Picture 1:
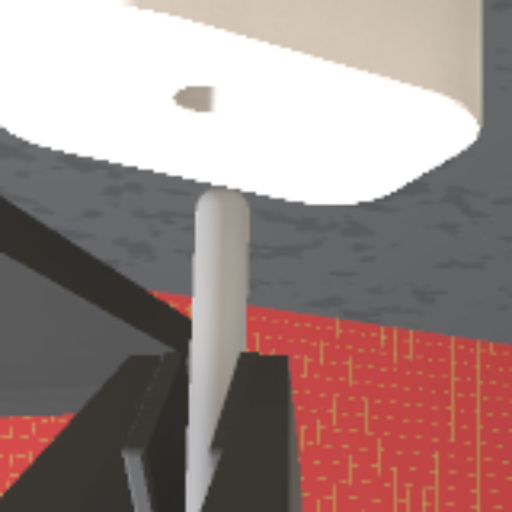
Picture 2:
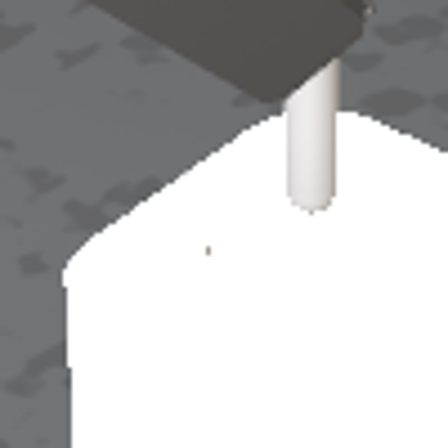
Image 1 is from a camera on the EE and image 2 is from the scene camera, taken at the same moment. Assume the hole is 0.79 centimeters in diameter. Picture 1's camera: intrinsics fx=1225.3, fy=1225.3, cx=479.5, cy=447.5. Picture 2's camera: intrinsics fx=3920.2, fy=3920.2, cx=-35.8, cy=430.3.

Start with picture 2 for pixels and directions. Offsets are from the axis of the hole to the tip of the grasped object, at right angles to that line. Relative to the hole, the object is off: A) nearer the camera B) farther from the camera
A
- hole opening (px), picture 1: (210, 101)
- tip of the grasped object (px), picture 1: (223, 188)
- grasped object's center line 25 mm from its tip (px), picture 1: (216, 396)
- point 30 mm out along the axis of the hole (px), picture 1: (201, 363)
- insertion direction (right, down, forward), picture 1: [0.00, -0.99, 0.15]
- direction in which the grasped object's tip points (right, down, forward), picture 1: [0.00, -0.99, 0.15]
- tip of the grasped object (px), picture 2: (311, 208)
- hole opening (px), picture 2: (238, 249)
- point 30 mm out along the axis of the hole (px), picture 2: (234, 43)
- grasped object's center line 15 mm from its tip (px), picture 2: (311, 105)
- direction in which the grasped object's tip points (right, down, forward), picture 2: [0.06, 0.77, 0.64]
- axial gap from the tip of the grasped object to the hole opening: 7 mm
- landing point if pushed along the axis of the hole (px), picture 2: (311, 254)
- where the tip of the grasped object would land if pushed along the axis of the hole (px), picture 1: (225, 133)
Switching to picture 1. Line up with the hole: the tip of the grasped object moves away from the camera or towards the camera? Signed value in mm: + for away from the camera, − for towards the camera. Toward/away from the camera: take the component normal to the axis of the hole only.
-9
